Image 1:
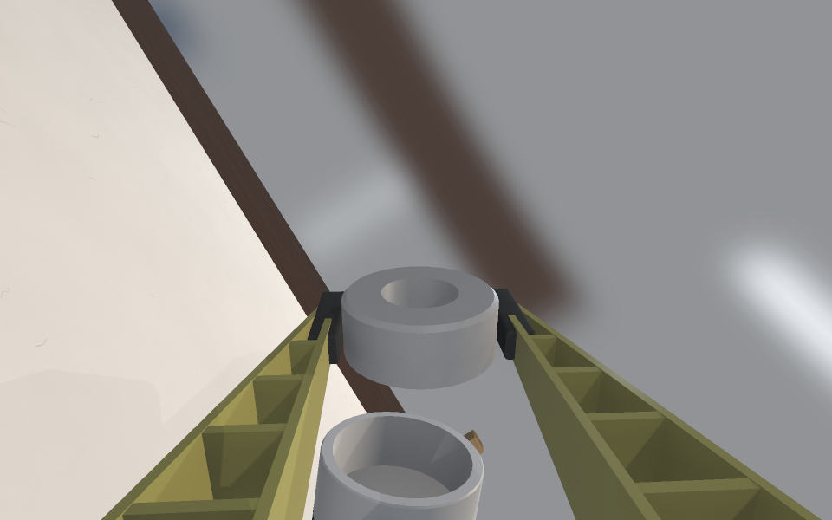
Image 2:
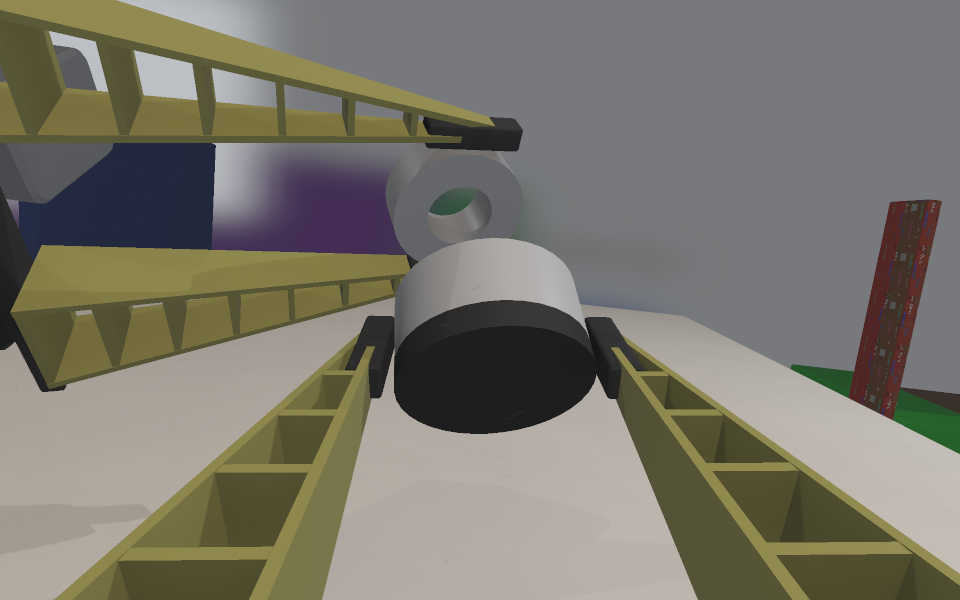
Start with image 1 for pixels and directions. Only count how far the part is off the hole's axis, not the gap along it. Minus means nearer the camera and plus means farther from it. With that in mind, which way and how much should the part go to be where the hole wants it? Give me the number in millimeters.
+4.0 mm
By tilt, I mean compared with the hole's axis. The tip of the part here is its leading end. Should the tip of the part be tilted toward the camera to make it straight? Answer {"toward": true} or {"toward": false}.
{"toward": true}
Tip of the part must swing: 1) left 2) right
1
